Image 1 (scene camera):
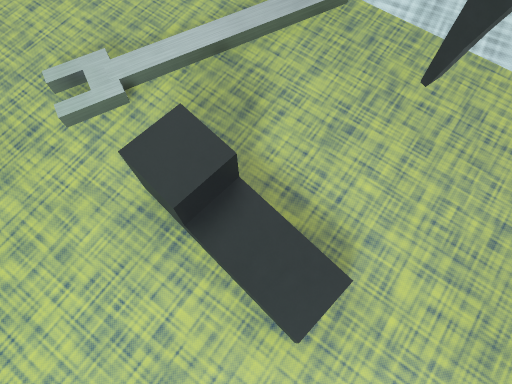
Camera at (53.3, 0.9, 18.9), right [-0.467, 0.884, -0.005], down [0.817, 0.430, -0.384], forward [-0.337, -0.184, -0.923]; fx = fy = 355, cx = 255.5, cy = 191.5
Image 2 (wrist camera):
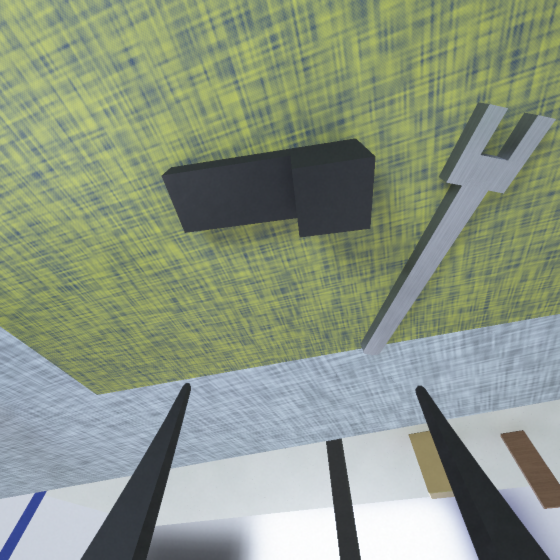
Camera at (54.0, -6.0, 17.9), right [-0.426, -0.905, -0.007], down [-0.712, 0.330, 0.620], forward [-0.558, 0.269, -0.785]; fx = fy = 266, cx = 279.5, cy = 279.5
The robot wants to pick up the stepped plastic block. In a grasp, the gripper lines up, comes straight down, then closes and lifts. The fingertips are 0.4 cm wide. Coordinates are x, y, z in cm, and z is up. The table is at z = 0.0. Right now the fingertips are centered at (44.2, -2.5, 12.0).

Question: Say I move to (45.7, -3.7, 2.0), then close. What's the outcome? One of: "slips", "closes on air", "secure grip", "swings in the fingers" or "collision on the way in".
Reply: closes on air

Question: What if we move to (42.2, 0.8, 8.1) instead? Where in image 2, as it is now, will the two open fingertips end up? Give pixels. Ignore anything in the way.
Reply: (184, 353) and (339, 354)

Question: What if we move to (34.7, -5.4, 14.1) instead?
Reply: (336, 499) and (515, 501)
